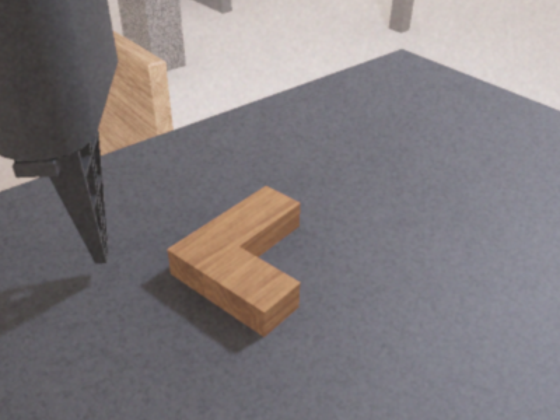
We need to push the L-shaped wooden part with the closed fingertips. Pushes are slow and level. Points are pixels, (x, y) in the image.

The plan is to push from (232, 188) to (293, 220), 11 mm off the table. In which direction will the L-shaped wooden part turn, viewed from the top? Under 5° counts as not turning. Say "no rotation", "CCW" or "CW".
CW
